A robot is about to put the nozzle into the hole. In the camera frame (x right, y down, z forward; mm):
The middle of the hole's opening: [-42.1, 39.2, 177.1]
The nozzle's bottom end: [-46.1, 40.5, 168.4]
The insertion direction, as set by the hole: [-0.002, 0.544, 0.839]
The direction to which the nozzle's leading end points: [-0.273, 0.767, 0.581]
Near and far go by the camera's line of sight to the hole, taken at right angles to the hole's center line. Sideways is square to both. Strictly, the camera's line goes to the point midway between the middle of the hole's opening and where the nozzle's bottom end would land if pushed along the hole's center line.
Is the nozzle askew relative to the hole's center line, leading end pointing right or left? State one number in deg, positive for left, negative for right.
+24

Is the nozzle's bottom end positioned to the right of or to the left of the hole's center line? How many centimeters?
0.67 cm left

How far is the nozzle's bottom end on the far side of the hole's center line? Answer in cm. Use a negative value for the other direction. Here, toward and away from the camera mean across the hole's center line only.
-0.23

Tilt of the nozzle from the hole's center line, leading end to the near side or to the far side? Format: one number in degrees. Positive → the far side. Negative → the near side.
-7
